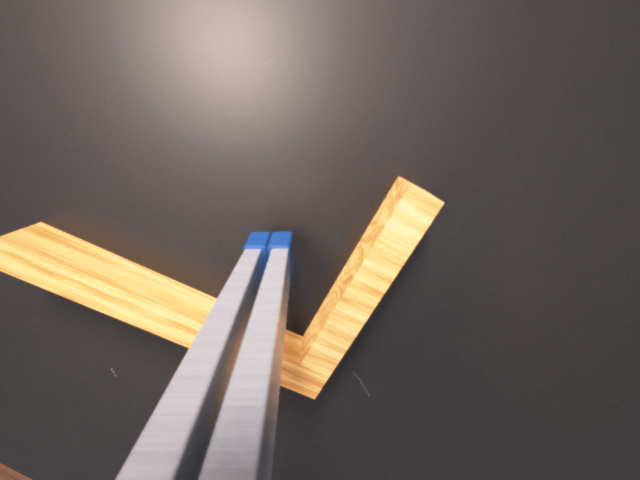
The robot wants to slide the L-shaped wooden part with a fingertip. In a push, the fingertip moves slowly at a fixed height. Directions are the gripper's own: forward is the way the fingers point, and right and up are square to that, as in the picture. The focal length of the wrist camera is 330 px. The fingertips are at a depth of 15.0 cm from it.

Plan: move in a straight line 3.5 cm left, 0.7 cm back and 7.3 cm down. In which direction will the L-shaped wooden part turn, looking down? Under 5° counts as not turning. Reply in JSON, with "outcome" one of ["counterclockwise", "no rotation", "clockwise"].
{"outcome": "no rotation"}
